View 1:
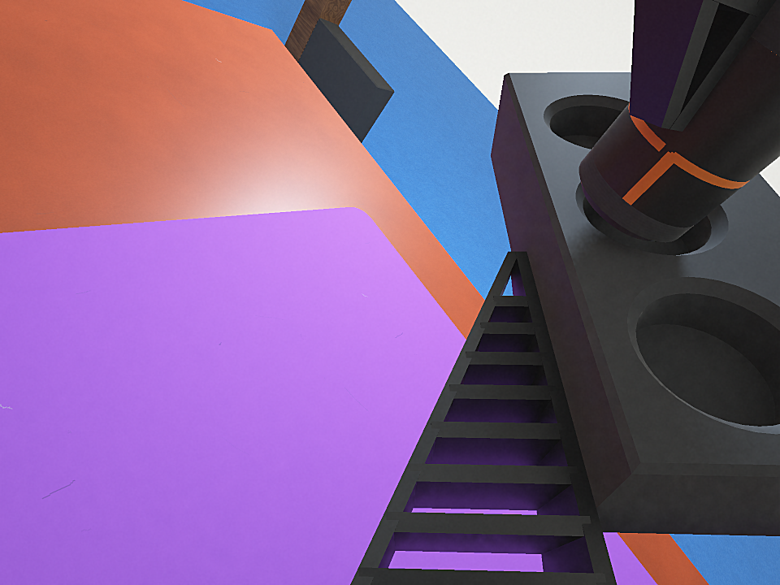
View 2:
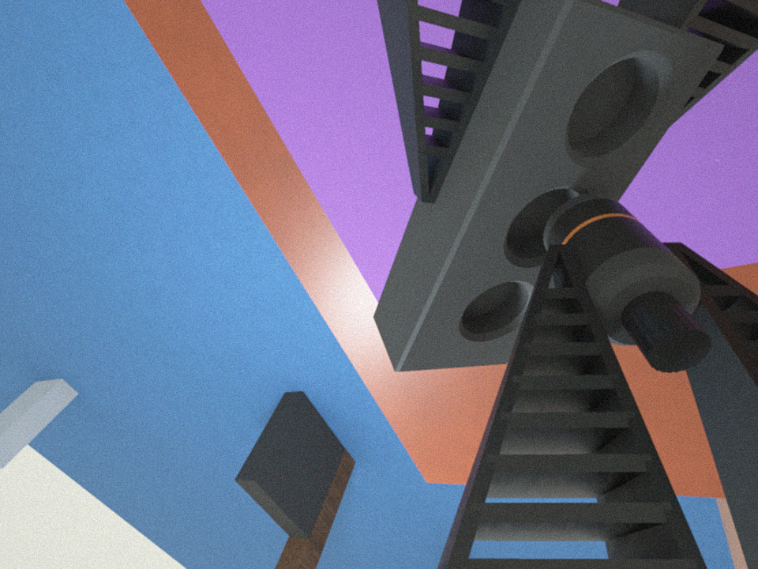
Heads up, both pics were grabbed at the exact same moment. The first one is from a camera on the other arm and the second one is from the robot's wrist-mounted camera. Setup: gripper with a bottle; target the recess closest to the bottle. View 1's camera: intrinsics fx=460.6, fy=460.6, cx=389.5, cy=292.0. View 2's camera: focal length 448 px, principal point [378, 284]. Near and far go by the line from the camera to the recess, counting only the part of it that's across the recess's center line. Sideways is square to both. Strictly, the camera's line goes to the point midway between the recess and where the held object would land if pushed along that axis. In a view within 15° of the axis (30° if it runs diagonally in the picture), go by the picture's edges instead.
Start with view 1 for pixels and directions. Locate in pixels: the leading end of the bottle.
[623, 203]

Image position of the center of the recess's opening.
[649, 206]

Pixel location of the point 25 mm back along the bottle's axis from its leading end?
[743, 83]

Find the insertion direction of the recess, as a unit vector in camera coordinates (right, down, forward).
[0.02, 0.66, 0.75]

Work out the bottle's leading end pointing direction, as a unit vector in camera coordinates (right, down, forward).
[-0.32, 0.56, 0.76]

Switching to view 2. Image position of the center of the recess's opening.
[548, 229]

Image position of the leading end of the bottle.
[581, 227]

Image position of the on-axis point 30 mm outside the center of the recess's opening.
[618, 302]

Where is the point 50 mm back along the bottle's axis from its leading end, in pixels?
[676, 347]

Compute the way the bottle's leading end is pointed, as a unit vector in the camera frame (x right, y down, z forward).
[0.02, -0.56, 0.83]

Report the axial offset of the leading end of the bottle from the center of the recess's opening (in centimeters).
0.33 cm

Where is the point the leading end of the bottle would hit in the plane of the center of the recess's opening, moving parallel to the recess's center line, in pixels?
[574, 220]

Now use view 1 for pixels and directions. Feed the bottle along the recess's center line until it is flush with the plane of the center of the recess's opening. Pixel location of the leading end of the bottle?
[617, 217]

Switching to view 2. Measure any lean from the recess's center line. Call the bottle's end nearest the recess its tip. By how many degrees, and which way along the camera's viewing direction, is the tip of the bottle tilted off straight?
20° away from the camera

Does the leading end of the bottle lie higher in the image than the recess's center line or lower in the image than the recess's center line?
higher

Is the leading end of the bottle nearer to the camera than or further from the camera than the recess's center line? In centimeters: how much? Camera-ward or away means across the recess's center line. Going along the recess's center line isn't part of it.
further, 0.49 cm
